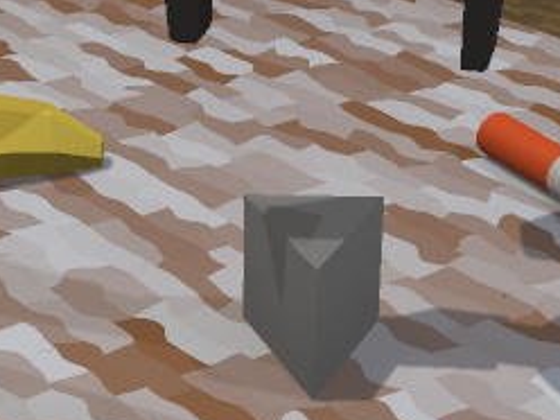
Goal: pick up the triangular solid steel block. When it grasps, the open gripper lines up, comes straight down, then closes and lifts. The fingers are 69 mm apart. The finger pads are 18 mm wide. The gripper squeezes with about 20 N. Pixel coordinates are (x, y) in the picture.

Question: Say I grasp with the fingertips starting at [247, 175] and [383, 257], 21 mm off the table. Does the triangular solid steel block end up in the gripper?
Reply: No.
